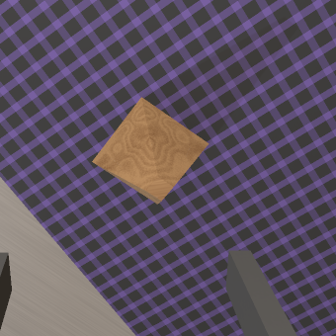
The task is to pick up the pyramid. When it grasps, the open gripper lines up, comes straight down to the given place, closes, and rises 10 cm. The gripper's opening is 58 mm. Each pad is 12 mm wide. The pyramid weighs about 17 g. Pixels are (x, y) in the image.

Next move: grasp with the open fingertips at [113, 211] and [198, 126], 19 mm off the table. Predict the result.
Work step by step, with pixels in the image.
Way in: clear.
The fingers overlap it by 18 mm from their tips.
Width at the pads: 25 mm
Once gripped, the pads press on it about 25° from head-on.
Weight: about 17 g
Center of mass: [152, 162], 0 mm horizontally from the middle of where it's gripped
The pads can hold that.
Answer: It's held firmly, and lifts cleanly.
